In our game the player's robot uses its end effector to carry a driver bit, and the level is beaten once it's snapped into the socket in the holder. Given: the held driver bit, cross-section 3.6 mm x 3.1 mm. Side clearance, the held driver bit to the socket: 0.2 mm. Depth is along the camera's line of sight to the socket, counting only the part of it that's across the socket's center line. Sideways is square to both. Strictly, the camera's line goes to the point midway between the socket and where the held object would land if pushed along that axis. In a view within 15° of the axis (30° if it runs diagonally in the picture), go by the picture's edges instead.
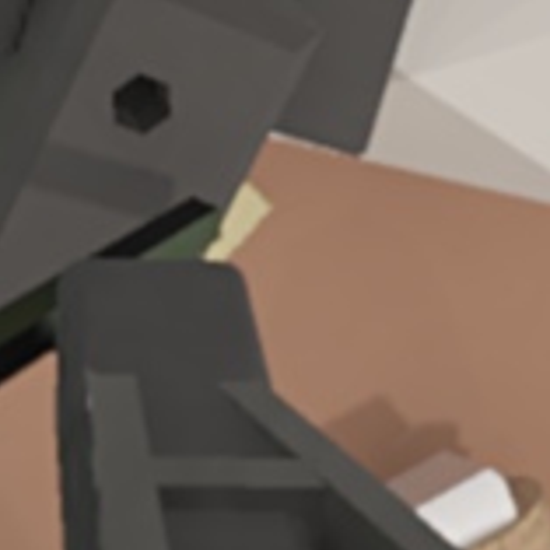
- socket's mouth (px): (141, 104)
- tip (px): (197, 224)
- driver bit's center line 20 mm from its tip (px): (79, 297)
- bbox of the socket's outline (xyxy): [112, 73, 171, 134]
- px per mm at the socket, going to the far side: 15.6
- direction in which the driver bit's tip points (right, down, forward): [0.37, -0.21, 0.90]
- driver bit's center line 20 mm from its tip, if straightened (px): (278, 376)
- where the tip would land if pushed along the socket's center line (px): (187, 205)
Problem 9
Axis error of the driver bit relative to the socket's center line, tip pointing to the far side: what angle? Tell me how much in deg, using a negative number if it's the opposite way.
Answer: 25
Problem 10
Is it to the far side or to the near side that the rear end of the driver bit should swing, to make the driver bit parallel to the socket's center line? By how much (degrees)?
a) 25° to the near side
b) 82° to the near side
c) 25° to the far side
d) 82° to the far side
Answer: c
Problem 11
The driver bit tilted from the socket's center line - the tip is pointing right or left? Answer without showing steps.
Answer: right
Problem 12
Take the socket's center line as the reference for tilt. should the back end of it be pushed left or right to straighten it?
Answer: right
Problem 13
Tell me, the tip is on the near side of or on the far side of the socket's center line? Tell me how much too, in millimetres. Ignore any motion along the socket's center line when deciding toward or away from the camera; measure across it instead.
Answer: 7.3 mm to the far side
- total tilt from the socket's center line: 32°
